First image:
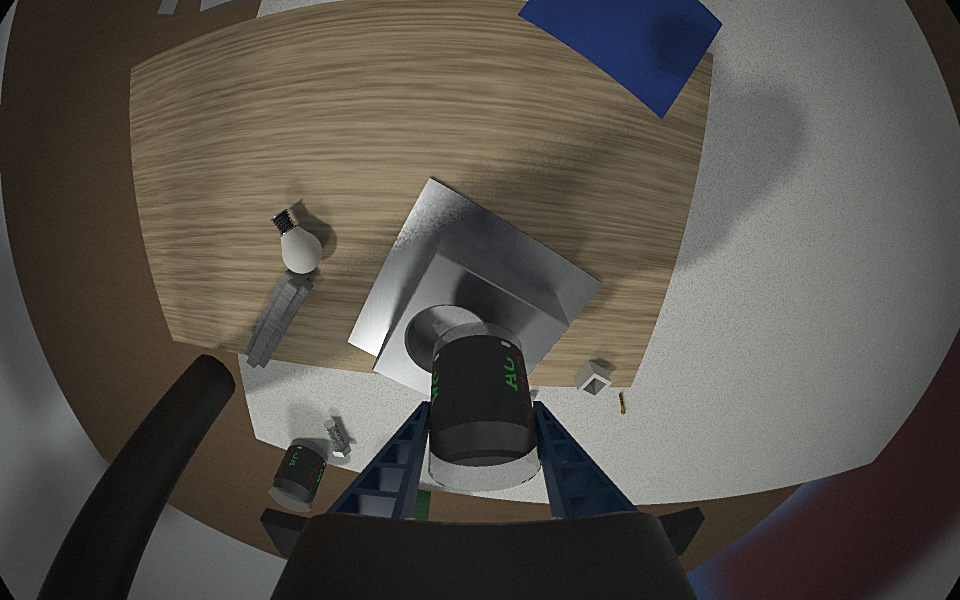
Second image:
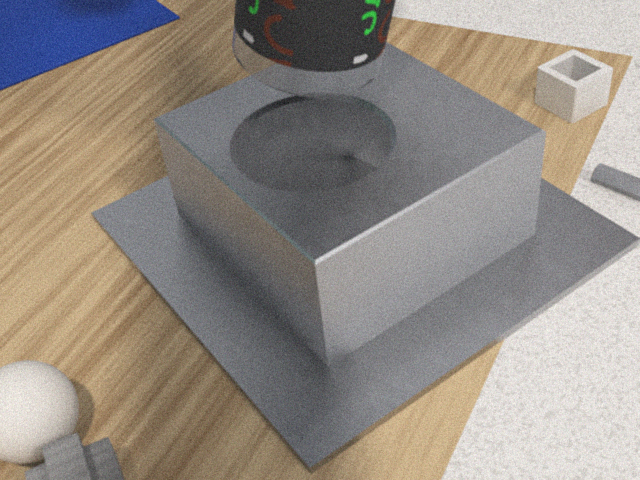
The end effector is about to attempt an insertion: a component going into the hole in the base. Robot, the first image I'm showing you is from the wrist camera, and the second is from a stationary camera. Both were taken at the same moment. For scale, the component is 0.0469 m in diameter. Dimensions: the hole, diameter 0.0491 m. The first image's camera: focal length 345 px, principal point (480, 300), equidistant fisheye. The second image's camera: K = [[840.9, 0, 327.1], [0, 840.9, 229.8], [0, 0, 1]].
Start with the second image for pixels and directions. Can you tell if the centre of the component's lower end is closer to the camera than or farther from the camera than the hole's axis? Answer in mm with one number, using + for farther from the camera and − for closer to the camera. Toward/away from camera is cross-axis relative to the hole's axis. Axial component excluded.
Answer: 19.1
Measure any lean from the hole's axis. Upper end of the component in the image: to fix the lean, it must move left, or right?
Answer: left
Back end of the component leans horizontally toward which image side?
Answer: Right
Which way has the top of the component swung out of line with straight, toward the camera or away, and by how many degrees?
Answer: Toward the camera, 3°
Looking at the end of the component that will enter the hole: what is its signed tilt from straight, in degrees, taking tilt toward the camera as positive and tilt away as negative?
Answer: -3°
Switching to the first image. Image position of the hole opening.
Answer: (447, 343)
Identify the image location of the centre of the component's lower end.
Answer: (477, 351)
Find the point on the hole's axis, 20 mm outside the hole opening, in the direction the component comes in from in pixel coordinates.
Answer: (445, 364)
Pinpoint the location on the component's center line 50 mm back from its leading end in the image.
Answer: (482, 435)
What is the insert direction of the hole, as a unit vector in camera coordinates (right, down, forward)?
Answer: [0.00, -0.46, 0.89]
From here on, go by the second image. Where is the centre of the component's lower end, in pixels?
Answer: (306, 56)
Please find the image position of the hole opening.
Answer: (312, 138)
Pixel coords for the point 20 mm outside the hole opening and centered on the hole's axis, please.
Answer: (306, 83)
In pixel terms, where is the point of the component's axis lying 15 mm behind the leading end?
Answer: (312, 14)
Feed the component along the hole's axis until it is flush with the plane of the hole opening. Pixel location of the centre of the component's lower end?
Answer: (311, 104)
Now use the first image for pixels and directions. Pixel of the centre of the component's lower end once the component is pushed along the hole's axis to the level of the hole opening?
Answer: (477, 332)
